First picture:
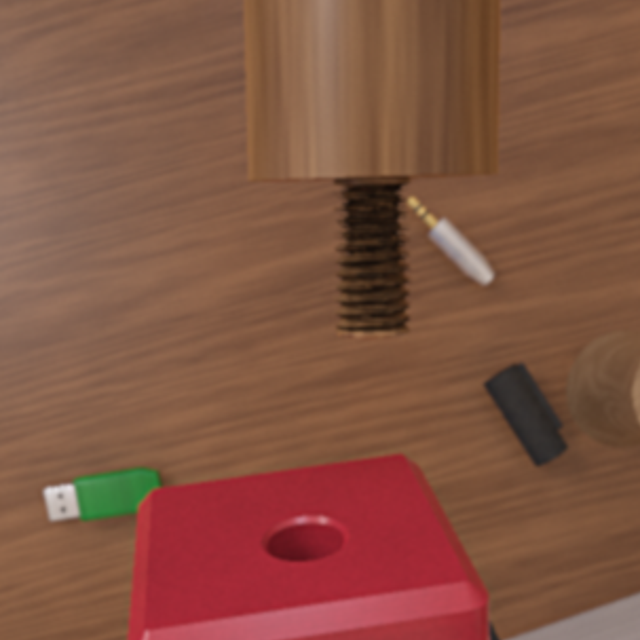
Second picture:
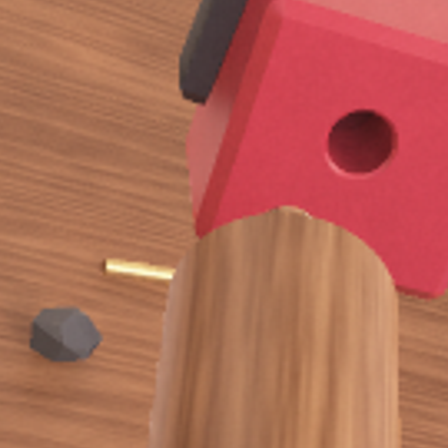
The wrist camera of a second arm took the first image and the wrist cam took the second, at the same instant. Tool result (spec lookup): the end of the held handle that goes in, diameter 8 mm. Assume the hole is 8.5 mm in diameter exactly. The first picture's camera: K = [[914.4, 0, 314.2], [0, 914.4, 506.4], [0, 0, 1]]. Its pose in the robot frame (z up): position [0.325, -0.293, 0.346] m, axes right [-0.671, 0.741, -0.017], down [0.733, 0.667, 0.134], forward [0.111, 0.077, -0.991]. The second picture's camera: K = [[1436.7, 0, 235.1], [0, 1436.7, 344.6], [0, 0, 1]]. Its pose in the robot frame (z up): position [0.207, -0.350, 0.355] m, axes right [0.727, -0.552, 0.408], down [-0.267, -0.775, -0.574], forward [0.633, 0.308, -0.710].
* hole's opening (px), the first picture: x=305, y=538
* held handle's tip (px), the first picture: x=373, y=333
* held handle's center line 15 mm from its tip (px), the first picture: x=372, y=180
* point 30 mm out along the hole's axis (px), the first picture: x=272, y=258
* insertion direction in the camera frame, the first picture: [0.09, 0.87, 0.48]
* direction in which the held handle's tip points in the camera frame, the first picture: [0.03, 0.95, 0.33]
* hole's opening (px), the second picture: x=360, y=144
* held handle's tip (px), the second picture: x=287, y=234
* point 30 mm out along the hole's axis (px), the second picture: x=401, y=249
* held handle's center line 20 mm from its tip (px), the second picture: x=280, y=338
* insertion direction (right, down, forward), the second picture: [-0.07, -0.50, 0.87]
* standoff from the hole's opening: 20 mm
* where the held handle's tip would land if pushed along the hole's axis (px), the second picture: x=271, y=166
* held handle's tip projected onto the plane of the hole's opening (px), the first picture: x=384, y=499
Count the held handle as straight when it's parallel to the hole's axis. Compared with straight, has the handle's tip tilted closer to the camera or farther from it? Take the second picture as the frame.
Closer to the camera.
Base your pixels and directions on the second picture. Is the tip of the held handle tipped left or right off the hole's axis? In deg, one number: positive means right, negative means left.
9
